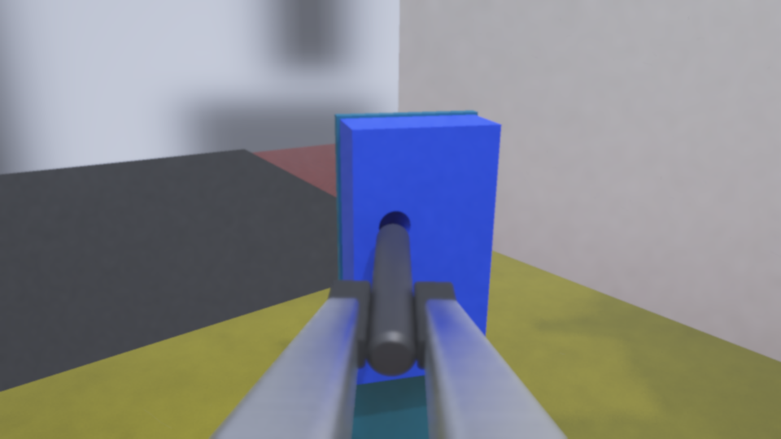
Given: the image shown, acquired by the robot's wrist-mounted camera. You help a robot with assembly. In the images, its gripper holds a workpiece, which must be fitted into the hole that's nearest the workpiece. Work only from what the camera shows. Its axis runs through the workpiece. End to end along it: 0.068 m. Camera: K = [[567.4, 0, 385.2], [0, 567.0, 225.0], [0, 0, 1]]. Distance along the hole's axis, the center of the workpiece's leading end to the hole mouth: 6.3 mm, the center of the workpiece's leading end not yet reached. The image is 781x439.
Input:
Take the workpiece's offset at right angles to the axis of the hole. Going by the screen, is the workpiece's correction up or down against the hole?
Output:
The correction is up on the screen.
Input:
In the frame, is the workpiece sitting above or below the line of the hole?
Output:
Below
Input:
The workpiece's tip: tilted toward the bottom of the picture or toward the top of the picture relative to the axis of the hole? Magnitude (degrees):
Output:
0 degrees
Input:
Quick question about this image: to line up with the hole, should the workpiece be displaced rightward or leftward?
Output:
It should be displaced rightward.
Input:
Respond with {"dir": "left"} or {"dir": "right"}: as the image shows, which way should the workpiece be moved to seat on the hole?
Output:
{"dir": "right"}
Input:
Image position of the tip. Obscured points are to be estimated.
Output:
(392, 238)
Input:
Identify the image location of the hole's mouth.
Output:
(394, 226)
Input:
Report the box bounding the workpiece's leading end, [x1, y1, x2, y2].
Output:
[380, 226, 405, 250]
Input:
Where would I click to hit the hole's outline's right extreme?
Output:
(410, 225)
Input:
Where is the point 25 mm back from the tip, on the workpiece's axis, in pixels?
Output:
(392, 270)
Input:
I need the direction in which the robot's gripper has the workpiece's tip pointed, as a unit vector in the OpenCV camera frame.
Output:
[0.02, -0.33, 0.94]
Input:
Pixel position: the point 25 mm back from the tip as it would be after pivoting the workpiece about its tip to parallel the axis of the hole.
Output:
(416, 269)
